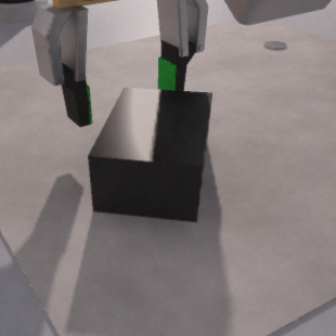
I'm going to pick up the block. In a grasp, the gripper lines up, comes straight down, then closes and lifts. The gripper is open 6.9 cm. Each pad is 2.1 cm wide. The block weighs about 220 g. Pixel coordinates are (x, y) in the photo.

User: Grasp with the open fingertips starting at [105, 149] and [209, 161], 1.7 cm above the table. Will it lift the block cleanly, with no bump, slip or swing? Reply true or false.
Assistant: true
